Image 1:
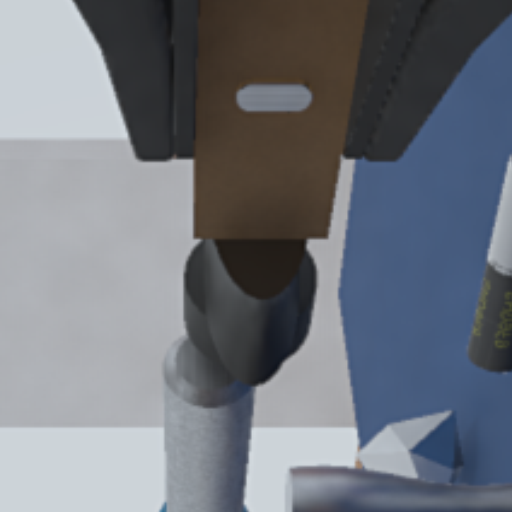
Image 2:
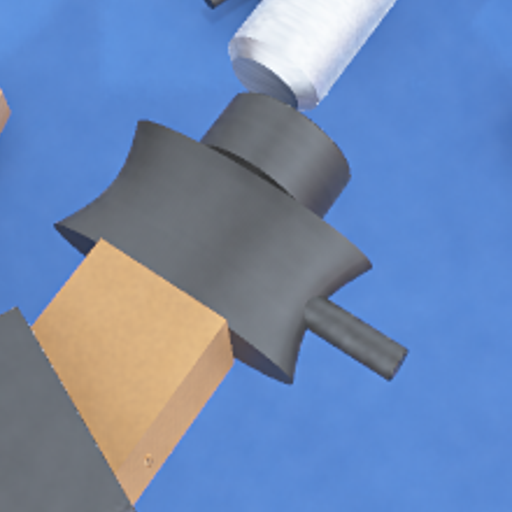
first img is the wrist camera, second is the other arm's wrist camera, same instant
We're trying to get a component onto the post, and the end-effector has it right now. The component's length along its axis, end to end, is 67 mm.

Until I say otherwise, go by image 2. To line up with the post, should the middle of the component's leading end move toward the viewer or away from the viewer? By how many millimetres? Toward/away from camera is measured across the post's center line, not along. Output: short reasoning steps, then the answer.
Image 2: leading end at (292, 138), post at (264, 84)
Image 1: leading end at (247, 318), post at (210, 360)
Let g be the gap along the axis, d the offset away from image 2's camera, and s the offset to the right in image 2
s ≈ 6.3 mm
In image 2 it looks 3.0 mm out along the axis: 0.92 g + 0.39 d - 0.01 s = 3.0
In image 1 it looks 4.6 mm across the axis (right is positive): 0.96 d + 0.26 s = 4.6
Solving: g = 2.0 mm, d = 3.1 mm
=> 3.1 mm toward
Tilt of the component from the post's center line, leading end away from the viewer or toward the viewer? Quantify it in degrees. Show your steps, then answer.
Leading end at (292, 138)
30 mm back along its center line: (136, 346)
If it were straight, that would be at (136, 346)
The difference has a component of 0.0 px toward the viewer
At about 1.74 px/mm, that's 0.0 / 1.74 = 0.0 mm
Its tail end leans asin(0.0 / 30) = 0° that way
=> 0°
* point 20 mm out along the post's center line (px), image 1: (214, 254)
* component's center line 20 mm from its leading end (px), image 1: (256, 207)
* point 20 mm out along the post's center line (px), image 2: (161, 218)
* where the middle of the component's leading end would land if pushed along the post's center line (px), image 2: (301, 125)
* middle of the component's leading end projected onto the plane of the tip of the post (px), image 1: (246, 328)
